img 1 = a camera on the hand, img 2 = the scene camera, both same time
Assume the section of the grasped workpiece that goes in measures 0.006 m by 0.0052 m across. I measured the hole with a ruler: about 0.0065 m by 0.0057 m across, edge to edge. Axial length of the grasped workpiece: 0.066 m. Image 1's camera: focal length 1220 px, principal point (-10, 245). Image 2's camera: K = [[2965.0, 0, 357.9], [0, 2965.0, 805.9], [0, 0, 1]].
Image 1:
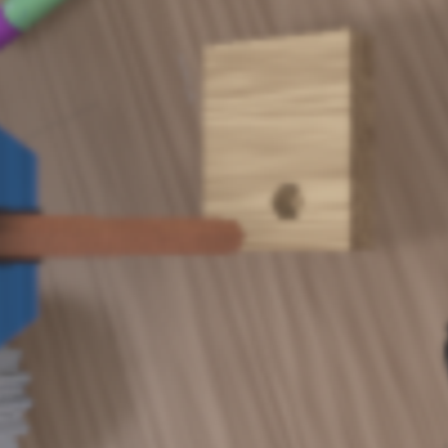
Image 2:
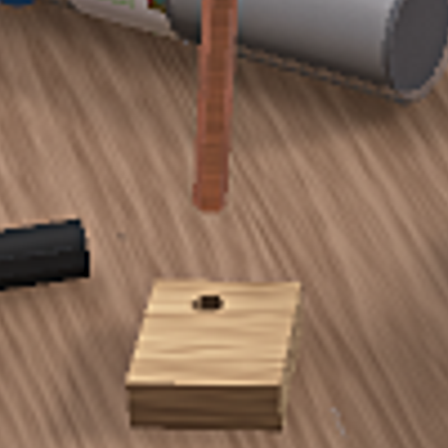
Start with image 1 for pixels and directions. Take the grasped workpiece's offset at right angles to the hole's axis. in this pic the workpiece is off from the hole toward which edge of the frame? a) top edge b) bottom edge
b
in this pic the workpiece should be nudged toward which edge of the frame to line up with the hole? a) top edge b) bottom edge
a
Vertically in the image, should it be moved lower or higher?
Higher
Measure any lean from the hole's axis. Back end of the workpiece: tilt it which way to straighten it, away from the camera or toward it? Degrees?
Toward the camera, 7°
